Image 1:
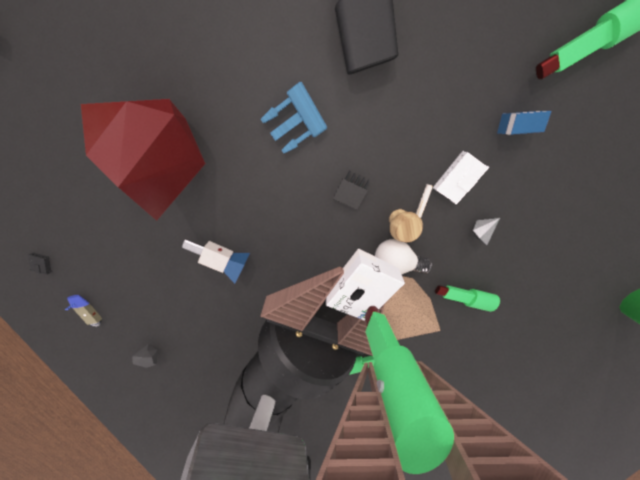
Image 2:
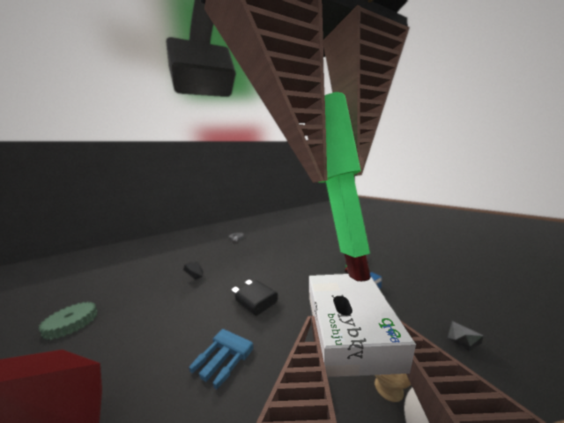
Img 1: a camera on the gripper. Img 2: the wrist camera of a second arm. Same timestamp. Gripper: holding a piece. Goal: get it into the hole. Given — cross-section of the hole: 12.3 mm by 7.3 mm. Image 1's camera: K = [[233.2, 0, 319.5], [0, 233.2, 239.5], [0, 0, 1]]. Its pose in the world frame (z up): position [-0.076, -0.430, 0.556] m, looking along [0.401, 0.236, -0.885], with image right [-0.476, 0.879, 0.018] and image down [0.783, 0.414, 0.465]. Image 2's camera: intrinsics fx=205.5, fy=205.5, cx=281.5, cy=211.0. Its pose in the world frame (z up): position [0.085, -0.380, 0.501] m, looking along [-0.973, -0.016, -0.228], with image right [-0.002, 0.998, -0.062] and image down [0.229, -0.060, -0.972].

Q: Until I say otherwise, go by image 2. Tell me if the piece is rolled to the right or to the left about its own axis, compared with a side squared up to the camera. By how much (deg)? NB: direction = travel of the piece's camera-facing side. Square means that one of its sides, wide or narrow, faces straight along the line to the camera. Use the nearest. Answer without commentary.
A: Right, 25.7 degrees
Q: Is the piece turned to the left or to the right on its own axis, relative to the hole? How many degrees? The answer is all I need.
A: Right, 11.0 degrees
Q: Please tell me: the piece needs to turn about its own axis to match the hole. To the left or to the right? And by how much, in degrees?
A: Left, 11.0 degrees
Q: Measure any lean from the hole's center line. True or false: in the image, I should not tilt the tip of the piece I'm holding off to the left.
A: False
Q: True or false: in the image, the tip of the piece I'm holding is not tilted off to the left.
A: True
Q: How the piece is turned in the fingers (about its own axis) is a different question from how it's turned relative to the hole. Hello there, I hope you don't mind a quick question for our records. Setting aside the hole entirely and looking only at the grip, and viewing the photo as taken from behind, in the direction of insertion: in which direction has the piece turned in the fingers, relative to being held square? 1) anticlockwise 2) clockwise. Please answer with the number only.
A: 2
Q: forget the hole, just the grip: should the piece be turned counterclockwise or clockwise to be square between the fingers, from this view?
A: counterclockwise
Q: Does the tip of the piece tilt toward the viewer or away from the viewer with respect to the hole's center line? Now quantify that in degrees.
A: Toward, 14.4 degrees
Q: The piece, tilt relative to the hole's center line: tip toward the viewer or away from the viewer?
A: Toward
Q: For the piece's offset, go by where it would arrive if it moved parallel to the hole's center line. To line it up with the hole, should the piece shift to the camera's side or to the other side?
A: the camera's side
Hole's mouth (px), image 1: [357, 294]
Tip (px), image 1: [371, 313]
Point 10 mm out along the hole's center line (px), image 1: [359, 306]
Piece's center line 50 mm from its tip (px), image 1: [396, 376]
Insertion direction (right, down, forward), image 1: [0.02, -0.54, 0.84]
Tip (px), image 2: [359, 277]
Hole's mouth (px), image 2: [342, 305]
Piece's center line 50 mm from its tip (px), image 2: [336, 166]
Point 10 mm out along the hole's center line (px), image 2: [343, 286]
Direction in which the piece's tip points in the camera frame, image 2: [0.21, 0.98, 0.00]
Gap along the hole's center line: 13.6 mm
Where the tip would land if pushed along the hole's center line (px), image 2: [357, 301]
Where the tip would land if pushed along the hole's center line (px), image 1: [367, 297]
